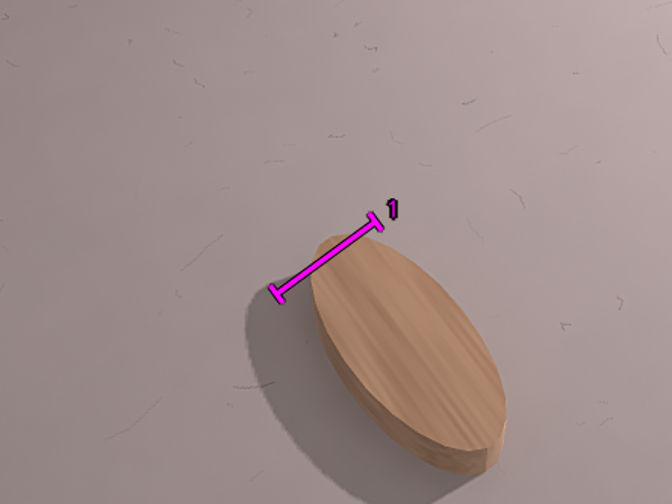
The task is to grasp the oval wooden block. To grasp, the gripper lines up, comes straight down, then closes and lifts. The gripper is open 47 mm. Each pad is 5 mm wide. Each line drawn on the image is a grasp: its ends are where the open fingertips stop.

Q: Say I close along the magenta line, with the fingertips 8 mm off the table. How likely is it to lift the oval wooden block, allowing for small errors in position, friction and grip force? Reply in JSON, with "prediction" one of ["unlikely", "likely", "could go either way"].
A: {"prediction": "unlikely"}
